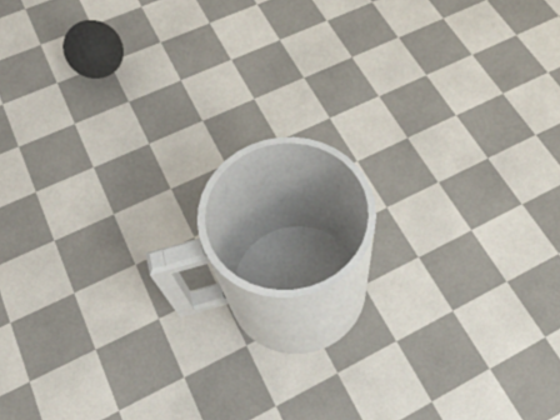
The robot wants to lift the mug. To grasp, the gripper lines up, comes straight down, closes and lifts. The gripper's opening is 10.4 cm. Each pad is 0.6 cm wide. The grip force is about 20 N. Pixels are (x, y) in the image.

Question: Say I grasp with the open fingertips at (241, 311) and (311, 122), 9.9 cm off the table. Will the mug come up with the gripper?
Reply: Yes
